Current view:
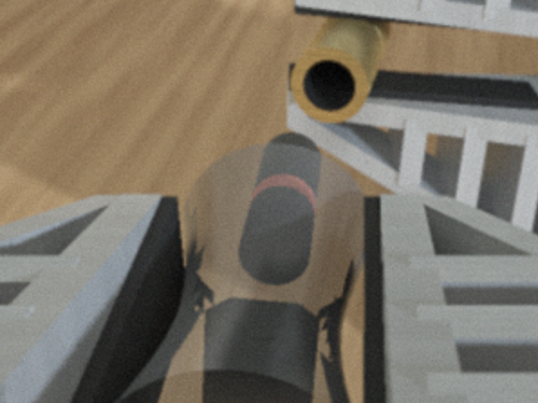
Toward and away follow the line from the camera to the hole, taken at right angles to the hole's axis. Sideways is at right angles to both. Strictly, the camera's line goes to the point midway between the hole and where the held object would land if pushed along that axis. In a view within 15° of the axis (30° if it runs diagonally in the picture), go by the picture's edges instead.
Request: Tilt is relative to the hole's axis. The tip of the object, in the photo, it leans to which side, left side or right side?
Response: left
